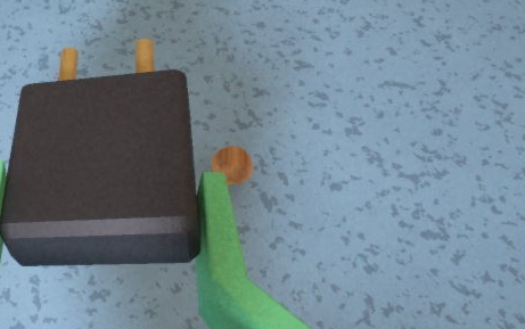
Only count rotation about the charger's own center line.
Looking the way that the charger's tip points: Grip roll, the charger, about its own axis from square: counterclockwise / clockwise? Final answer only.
counterclockwise
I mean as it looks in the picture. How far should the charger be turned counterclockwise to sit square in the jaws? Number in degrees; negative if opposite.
-11
